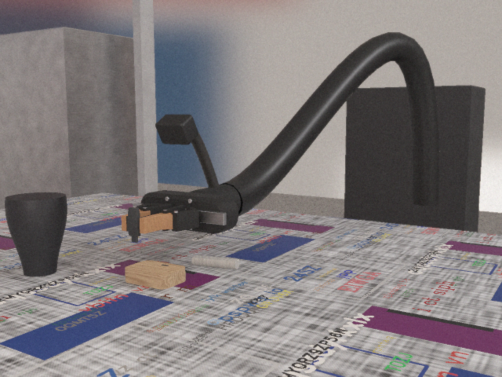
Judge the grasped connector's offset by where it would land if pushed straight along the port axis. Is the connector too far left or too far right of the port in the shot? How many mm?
Left, 30.2 mm
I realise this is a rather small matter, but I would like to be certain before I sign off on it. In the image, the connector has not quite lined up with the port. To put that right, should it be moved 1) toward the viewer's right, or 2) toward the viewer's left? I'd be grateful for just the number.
1
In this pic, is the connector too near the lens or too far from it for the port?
Too far
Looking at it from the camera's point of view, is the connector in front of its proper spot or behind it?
behind
